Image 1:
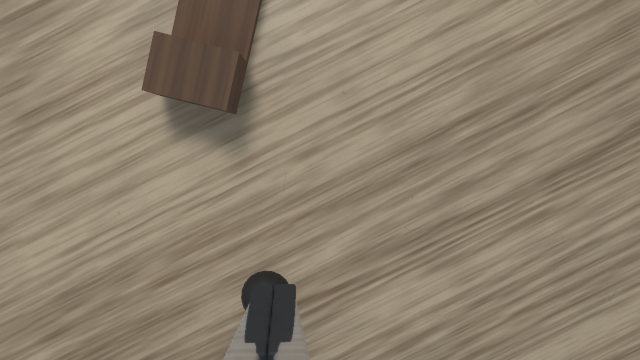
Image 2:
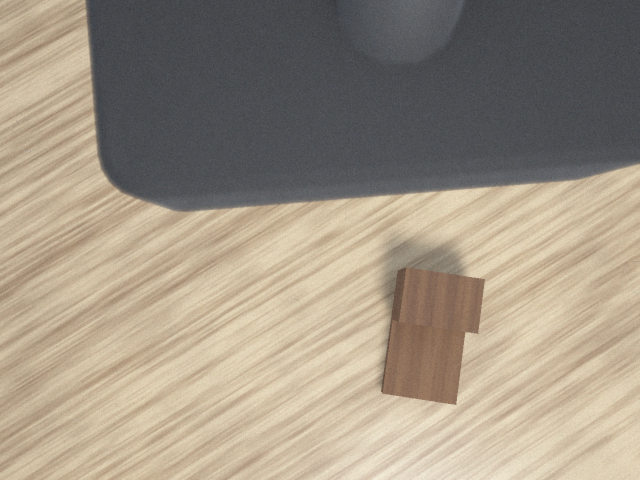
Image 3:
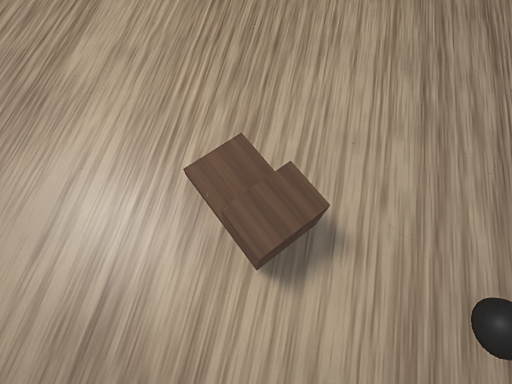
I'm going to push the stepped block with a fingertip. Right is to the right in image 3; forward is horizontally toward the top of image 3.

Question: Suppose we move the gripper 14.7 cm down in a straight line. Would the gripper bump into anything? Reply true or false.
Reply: false
